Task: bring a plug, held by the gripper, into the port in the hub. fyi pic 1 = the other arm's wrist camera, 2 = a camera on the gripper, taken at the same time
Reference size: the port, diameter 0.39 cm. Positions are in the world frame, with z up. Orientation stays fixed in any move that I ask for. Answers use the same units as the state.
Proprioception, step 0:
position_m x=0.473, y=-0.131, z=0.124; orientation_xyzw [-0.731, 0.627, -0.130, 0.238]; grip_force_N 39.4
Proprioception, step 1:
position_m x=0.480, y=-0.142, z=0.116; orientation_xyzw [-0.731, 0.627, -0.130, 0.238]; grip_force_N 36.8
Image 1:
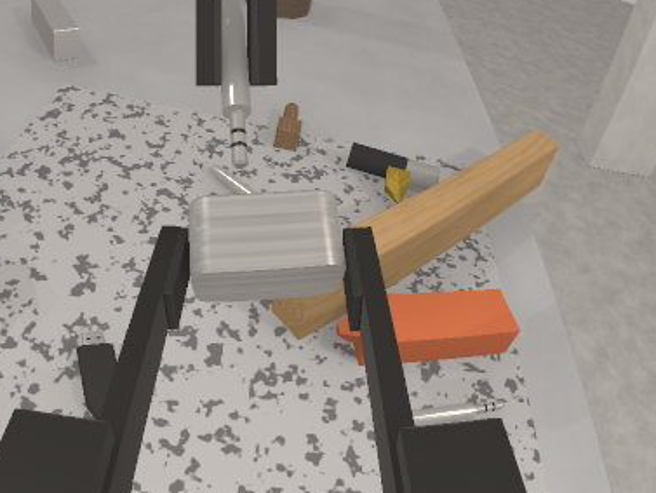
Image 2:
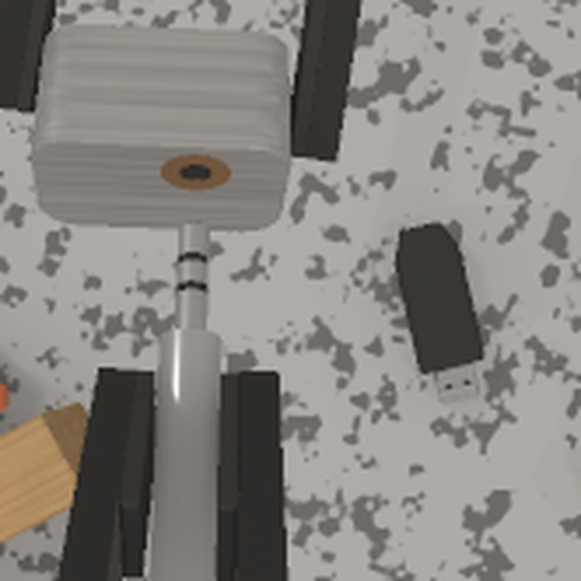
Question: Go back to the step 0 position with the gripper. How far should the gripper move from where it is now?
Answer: x=-0.007, y=0.011, z=0.008
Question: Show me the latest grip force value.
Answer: 36.8 N
